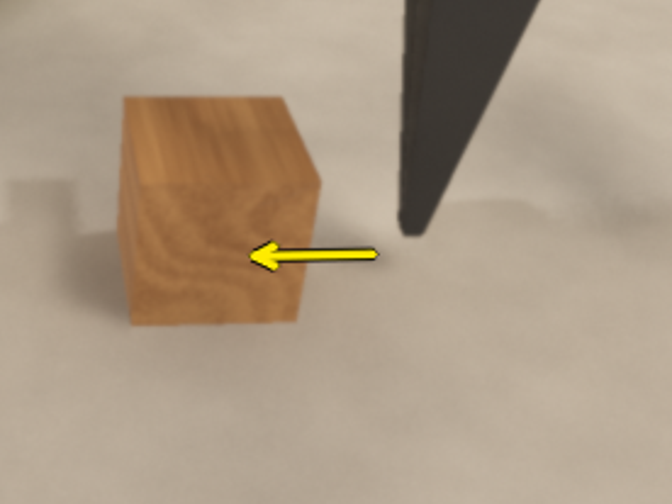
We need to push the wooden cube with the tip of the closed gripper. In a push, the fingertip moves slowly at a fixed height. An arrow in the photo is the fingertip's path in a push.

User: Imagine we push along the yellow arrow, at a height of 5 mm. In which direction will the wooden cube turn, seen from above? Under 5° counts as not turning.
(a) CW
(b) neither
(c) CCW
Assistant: b

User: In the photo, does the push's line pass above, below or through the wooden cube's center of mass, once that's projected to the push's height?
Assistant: Through it

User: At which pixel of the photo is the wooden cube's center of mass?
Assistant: (209, 208)

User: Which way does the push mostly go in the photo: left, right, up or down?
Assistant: left
